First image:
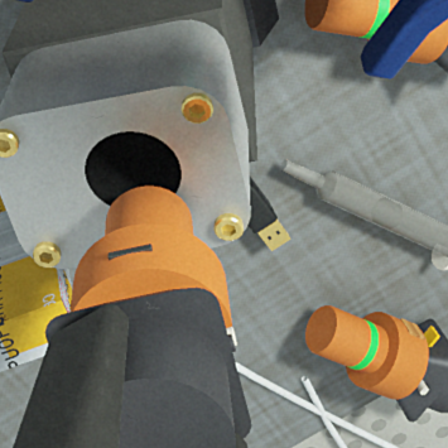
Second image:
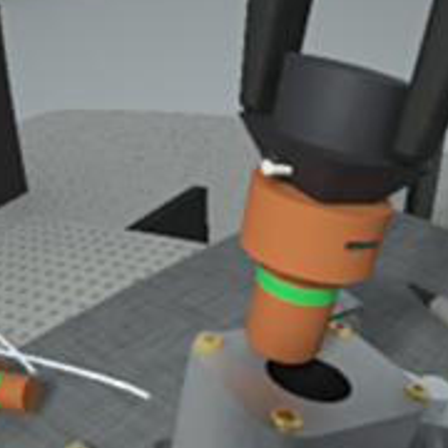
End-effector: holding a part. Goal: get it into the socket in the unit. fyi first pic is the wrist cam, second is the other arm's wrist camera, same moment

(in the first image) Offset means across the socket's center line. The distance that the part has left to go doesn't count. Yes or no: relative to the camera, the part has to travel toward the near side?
Yes
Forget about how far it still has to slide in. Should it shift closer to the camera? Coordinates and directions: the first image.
Yes
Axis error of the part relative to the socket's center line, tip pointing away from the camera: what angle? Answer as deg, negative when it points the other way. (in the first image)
6
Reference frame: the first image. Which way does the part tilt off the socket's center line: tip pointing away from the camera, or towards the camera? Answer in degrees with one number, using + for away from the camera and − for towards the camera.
6
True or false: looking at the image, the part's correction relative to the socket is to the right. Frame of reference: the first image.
False
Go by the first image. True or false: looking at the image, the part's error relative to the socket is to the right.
True
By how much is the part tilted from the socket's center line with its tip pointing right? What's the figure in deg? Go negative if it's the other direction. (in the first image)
-4
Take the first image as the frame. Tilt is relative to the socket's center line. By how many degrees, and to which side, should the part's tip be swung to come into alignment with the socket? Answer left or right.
4 degrees, right
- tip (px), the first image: [148, 222]
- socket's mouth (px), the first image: [132, 172]
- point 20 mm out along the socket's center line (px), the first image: [123, 231]
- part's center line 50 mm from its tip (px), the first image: [150, 382]
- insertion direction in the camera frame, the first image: [0.10, -0.50, 0.86]
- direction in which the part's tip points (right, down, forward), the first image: [0.02, -0.41, 0.91]
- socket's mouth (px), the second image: [309, 376]
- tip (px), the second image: [282, 340]
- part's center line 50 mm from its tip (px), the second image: [336, 135]
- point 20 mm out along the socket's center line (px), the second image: [335, 298]
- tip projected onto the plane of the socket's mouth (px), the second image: [278, 352]
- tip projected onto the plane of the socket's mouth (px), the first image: [150, 212]
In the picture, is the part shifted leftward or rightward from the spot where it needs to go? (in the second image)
It's shifted leftward.
